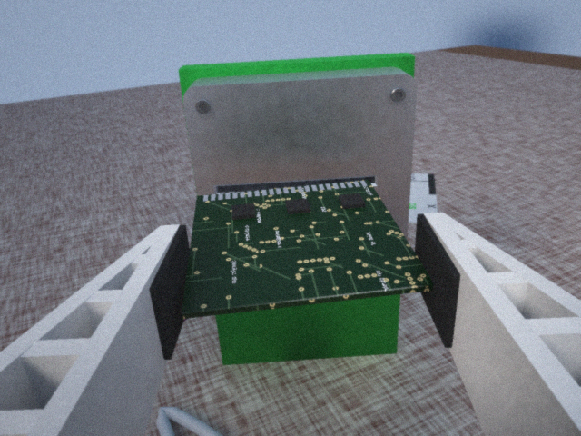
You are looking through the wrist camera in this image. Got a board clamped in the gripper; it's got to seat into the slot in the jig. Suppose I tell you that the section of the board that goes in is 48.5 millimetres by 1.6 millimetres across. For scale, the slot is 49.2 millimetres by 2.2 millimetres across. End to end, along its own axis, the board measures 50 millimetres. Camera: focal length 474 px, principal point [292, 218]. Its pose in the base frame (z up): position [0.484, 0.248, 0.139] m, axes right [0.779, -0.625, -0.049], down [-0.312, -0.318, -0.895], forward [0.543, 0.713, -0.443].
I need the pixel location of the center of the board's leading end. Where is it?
[284, 190]

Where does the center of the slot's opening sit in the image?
[296, 185]

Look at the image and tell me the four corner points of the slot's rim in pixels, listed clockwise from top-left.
[215, 187], [375, 177], [375, 184], [216, 193]

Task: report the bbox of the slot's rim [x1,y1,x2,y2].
[215, 177, 375, 193]

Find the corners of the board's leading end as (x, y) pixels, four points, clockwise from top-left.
[198, 195], [366, 179], [366, 184], [199, 200]

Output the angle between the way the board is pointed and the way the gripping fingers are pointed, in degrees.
8

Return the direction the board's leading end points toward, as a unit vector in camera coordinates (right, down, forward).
[-0.12, -0.48, 0.87]

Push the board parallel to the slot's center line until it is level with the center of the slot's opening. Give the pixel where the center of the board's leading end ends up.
[283, 174]

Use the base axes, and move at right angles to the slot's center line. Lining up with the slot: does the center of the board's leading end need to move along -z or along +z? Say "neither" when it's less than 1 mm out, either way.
-z

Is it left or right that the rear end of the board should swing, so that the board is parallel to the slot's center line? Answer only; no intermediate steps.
left

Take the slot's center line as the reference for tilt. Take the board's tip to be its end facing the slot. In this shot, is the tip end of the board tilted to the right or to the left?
It's tilted to the left.

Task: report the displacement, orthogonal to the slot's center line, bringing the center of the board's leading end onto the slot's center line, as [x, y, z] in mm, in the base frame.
[3.0, -2.2, -3.9]

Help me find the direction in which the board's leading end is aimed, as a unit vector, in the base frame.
[0.53, 0.85, 0.05]

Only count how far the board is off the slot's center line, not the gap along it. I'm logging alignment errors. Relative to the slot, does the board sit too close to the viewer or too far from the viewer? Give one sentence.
It sits too close to the viewer.

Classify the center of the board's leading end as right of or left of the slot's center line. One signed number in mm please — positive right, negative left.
-3.6

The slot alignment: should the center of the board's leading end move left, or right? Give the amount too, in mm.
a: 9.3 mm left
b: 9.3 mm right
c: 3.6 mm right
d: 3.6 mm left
c

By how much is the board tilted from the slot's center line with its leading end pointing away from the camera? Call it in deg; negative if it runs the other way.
-3

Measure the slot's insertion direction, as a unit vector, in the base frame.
[0.59, 0.81, 0.00]
